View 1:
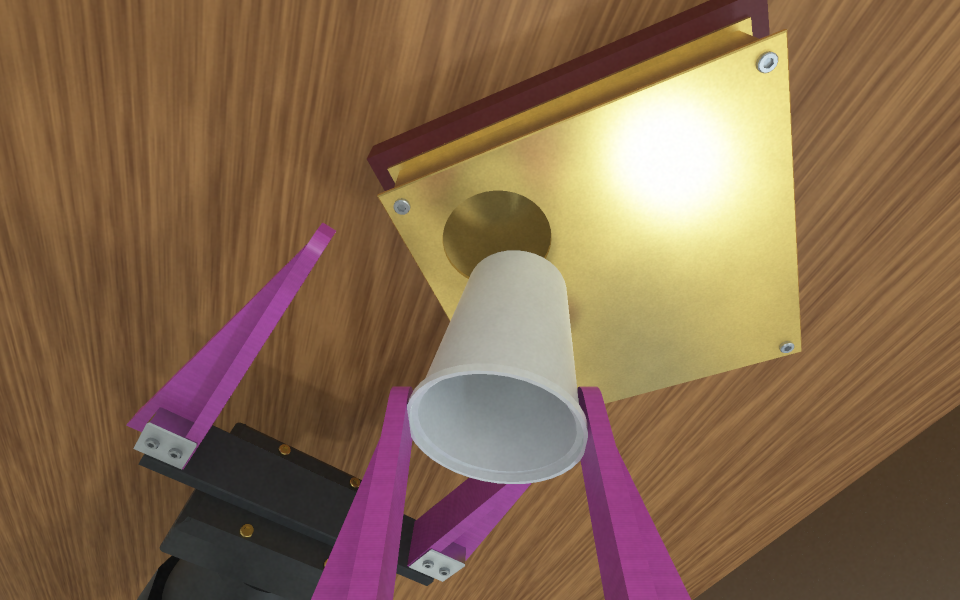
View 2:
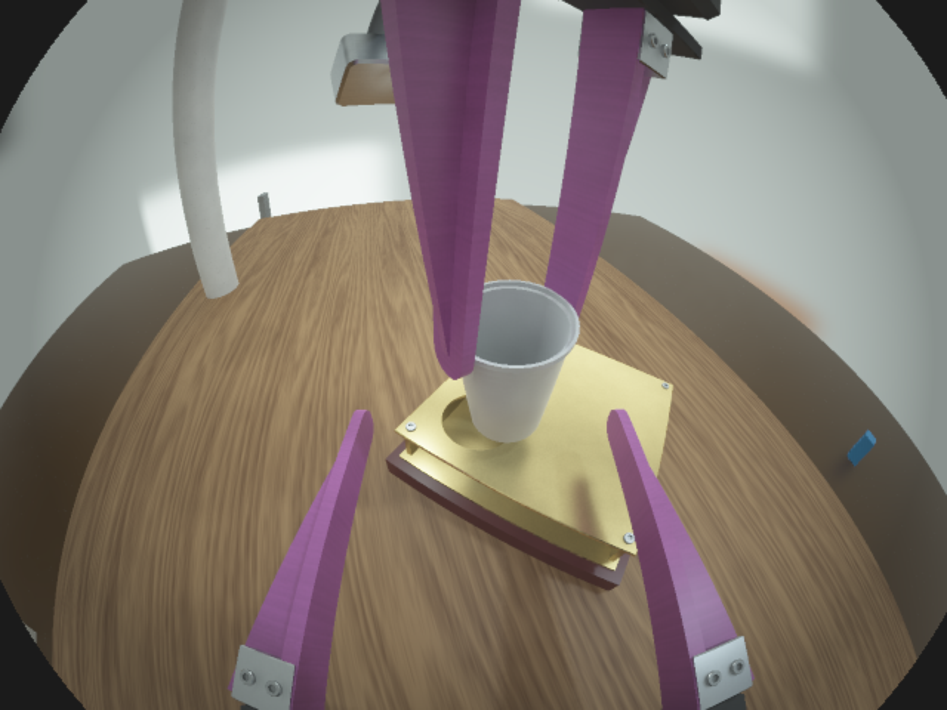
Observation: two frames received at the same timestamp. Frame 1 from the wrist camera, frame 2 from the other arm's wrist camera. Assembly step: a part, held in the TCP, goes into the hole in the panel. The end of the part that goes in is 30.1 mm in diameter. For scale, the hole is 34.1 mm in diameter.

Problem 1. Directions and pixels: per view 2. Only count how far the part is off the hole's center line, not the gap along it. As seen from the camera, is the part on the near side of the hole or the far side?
near

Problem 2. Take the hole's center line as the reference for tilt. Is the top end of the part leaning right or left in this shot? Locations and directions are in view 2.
Left.

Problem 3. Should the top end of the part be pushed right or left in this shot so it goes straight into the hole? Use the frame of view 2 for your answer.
Right.

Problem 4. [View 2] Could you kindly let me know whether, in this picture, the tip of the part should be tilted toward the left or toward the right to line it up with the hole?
The tip should be tilted toward the left.

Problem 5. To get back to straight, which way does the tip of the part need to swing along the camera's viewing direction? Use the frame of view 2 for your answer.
Toward the camera

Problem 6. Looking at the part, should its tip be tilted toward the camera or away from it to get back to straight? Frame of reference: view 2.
toward

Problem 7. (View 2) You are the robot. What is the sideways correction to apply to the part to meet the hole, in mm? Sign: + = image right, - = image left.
-11.6 mm

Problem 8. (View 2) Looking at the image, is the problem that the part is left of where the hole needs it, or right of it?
It's right of it.

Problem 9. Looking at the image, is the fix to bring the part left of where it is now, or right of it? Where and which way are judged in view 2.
The fix is to bring it left.
